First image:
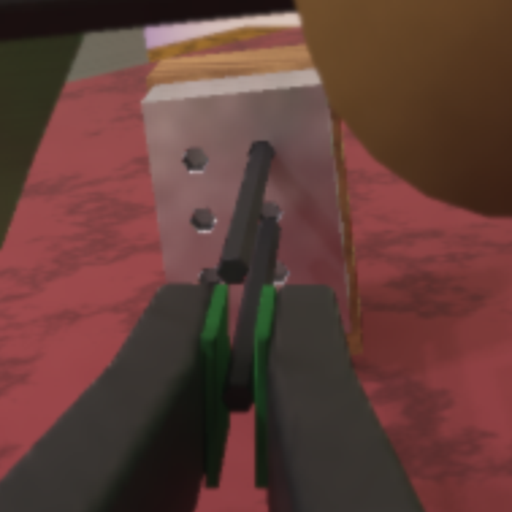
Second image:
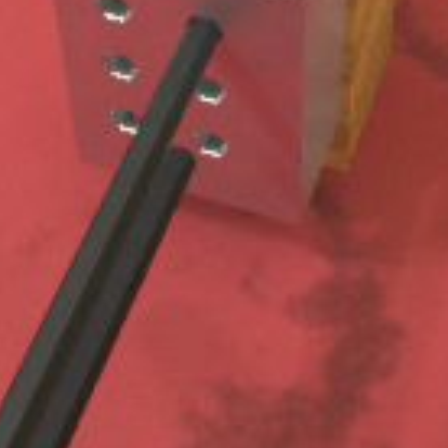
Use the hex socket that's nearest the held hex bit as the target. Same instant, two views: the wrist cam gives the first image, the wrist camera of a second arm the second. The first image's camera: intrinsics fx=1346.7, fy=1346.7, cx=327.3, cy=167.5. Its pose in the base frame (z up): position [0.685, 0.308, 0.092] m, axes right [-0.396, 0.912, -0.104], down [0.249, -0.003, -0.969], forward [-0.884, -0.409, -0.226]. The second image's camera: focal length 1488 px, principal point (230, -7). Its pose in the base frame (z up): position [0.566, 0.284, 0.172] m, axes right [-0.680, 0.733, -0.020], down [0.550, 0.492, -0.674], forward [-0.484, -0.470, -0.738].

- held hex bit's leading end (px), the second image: (181, 154)
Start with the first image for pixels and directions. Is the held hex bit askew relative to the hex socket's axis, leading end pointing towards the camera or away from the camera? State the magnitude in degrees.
0°
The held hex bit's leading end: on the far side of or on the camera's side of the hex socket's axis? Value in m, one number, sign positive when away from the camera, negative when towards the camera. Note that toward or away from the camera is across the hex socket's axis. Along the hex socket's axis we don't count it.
-0.0004
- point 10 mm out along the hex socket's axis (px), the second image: (177, 154)
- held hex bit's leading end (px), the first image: (268, 228)
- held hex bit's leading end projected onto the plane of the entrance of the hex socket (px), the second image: (211, 89)
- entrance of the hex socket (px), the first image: (268, 213)
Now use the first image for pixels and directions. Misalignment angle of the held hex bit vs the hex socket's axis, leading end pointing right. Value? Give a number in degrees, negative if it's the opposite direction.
0
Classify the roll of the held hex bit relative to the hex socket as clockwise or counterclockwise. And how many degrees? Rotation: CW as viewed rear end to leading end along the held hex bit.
Can't tell exactly from this view: somewhere between 29° clockwise and 1° clockwise. A closer look or another angle would help.
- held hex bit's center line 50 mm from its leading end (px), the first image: (250, 334)
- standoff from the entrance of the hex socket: 0.0100 m
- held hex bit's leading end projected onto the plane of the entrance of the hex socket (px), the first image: (271, 212)
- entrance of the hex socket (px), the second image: (207, 89)
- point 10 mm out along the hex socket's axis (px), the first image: (265, 229)
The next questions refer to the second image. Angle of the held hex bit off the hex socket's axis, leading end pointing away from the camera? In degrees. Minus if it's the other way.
0
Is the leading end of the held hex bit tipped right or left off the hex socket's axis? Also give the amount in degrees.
0°
